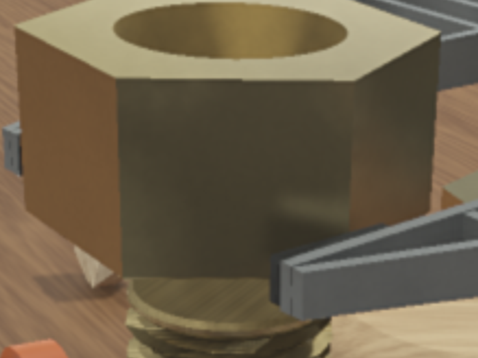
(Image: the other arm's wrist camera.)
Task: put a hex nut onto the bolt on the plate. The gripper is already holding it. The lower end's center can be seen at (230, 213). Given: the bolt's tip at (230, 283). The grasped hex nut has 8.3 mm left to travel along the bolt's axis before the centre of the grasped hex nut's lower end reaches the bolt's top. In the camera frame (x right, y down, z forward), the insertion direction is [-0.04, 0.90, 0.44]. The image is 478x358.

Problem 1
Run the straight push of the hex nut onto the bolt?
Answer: Yes. It's lined up and straight, so push it straight on.
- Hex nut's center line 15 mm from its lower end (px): (230, 79)
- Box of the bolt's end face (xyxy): [133, 247, 326, 322]
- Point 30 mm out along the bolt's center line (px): (230, 16)
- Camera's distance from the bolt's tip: 17.7 cm
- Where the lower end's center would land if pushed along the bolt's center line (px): (230, 282)
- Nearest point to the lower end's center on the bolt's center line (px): (230, 213)
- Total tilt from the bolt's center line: 0°
